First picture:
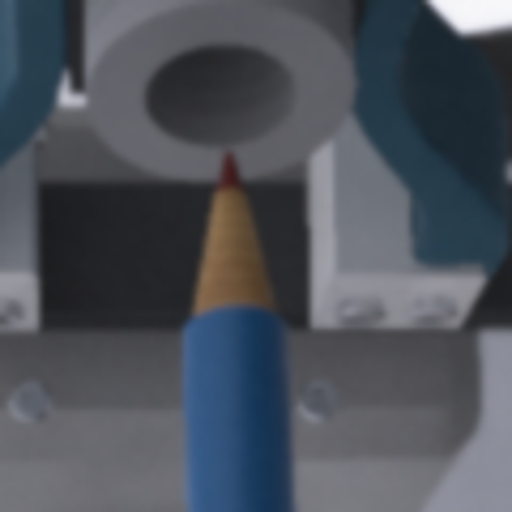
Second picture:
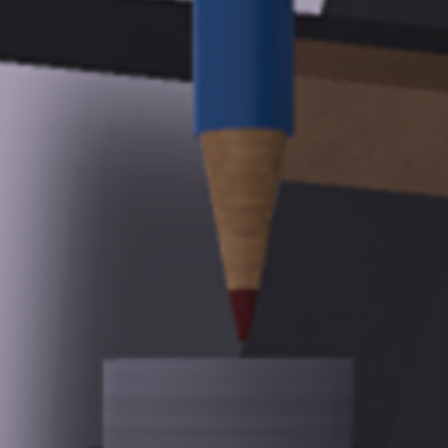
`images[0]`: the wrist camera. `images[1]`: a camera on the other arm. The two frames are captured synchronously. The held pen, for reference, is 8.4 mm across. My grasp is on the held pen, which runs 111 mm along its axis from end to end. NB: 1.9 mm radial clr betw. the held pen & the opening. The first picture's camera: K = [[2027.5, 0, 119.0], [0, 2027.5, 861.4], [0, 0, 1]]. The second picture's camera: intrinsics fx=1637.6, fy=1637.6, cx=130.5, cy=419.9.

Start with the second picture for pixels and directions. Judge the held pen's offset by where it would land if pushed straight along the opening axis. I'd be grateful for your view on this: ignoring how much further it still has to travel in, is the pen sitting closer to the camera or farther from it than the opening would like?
closer
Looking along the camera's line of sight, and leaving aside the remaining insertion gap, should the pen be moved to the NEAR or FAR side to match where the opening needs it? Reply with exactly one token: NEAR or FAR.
FAR
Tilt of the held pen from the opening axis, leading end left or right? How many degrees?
0 deg
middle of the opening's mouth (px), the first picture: (220,97)
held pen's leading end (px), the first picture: (229,154)
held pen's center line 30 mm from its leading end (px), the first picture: (240,480)
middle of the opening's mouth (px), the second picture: (226,359)
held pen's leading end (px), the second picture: (243,340)
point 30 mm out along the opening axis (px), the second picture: (226,10)
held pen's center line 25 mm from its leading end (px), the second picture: (243,38)
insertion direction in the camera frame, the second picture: [0.00, 1.00, 0.03]
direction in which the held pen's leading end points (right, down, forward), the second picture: [0.00, 1.00, 0.03]
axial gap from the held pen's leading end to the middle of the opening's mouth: 0.2 cm
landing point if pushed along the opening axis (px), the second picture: (243,358)
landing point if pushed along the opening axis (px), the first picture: (228,138)
